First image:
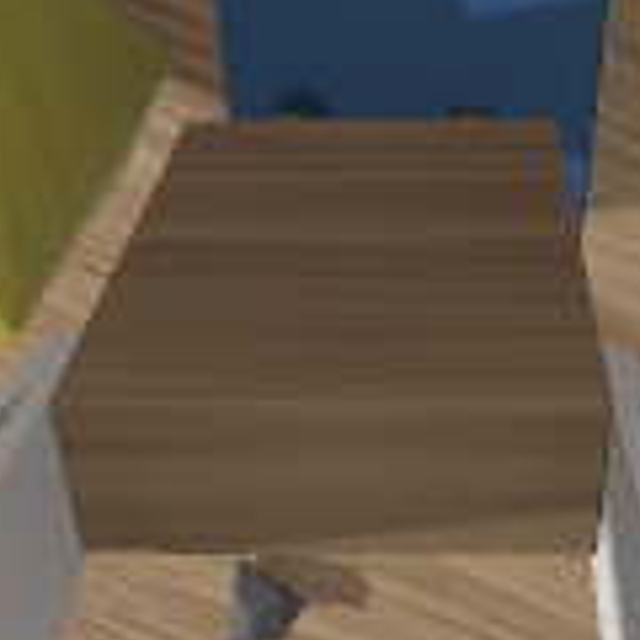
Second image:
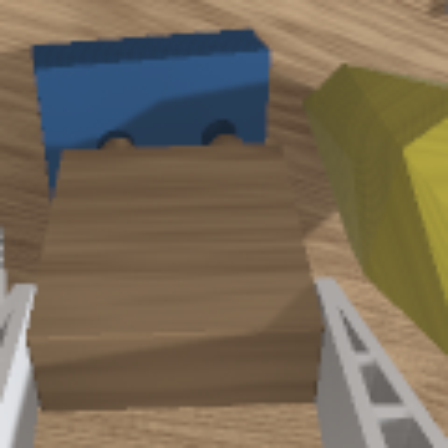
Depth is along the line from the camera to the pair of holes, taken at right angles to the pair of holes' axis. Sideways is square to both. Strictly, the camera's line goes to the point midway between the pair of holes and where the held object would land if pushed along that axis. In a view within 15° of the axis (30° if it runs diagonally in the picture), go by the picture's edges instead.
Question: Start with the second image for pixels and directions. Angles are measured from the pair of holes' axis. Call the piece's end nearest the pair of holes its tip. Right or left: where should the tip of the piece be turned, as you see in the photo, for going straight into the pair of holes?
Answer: left
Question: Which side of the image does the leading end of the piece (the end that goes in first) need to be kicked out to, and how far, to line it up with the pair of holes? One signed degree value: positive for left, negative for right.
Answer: 11.2°
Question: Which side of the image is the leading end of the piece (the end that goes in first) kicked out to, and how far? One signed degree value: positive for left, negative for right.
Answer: -11.2°
